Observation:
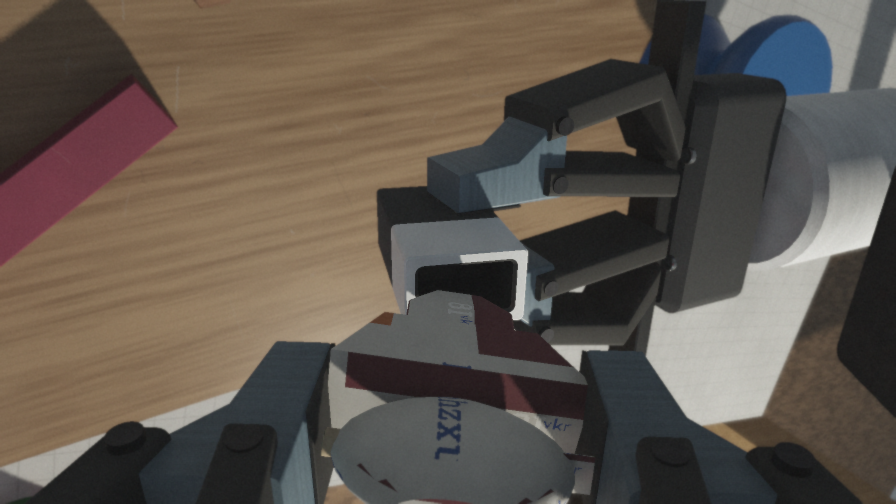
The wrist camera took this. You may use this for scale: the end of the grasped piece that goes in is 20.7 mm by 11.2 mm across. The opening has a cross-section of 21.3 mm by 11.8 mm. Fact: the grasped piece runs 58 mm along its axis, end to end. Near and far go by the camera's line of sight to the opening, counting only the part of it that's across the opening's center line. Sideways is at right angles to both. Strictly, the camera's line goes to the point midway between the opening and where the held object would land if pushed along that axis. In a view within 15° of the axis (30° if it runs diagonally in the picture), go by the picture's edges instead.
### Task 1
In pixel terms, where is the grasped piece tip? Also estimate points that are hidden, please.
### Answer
(457, 304)
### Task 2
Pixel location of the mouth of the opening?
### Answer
(466, 290)
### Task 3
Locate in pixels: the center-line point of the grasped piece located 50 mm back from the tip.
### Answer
(453, 475)
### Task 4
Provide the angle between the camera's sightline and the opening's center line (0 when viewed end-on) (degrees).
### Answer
31.0°
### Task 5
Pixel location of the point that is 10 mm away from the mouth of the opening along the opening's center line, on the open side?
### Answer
(479, 312)
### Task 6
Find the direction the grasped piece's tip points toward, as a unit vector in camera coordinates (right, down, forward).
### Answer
[0.03, -0.41, 0.91]
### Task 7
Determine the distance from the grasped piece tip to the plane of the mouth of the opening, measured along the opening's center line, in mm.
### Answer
1.6 mm
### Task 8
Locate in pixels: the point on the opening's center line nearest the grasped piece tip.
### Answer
(468, 293)
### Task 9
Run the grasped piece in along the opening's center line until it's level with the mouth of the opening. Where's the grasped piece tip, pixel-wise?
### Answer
(455, 300)
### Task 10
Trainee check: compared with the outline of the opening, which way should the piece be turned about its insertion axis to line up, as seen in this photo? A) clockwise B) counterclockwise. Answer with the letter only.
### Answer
B
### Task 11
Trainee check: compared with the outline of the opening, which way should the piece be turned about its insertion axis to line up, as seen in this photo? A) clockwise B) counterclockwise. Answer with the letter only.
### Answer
B
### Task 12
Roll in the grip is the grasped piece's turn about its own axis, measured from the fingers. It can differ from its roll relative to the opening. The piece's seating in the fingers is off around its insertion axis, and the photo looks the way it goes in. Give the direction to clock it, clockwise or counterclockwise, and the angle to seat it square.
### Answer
counterclockwise, 7.7°
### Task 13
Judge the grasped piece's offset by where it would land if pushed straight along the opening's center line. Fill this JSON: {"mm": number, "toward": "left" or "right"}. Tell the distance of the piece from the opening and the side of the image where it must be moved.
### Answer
{"mm": 3.2, "toward": "right"}
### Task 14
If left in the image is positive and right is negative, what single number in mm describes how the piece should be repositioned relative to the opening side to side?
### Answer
-3.2 mm
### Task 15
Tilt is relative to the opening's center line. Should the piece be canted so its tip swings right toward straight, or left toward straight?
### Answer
Left
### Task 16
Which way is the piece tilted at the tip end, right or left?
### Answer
Right
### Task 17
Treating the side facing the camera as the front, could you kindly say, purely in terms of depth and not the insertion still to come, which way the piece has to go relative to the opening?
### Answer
Toward the front
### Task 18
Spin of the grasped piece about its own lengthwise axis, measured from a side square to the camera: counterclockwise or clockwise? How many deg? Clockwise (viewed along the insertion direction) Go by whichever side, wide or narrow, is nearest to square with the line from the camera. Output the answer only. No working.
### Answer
clockwise, 7.7°
